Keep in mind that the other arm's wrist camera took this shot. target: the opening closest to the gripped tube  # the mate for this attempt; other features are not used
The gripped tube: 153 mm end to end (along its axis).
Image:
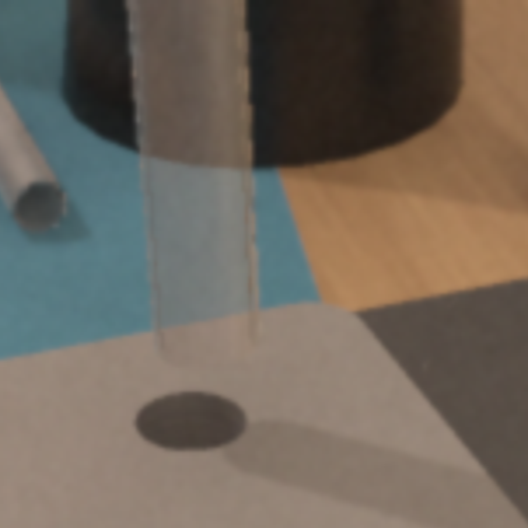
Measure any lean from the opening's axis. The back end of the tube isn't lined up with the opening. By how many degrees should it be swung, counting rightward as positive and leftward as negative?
+4°
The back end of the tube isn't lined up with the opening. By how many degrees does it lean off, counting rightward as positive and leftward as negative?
-4°
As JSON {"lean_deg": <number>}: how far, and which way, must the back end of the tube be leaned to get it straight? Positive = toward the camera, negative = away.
{"lean_deg": 5}
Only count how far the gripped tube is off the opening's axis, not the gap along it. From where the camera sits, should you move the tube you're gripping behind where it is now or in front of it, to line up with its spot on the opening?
Behind
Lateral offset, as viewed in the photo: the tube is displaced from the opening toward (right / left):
Right
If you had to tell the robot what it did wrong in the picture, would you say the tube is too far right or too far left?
I'd say it's too far right.
